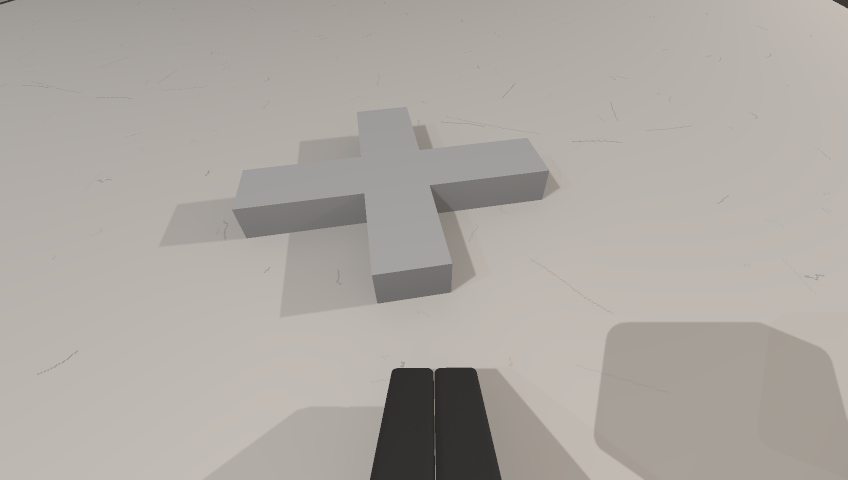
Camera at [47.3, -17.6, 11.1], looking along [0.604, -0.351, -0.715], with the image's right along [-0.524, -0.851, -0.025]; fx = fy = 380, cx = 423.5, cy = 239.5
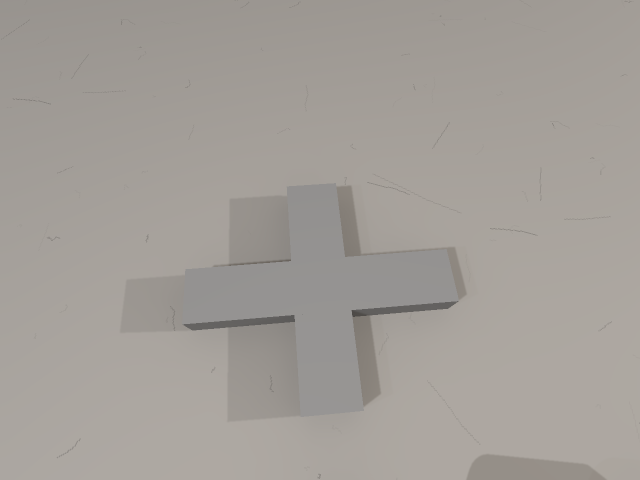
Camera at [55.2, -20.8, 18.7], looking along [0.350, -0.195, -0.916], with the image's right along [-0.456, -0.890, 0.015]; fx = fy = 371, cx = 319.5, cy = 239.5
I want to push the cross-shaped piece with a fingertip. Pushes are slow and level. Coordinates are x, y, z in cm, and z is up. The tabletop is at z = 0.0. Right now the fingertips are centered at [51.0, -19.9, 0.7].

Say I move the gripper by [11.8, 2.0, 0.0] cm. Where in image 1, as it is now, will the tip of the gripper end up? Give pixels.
[251, 192]

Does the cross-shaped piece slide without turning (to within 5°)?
No.
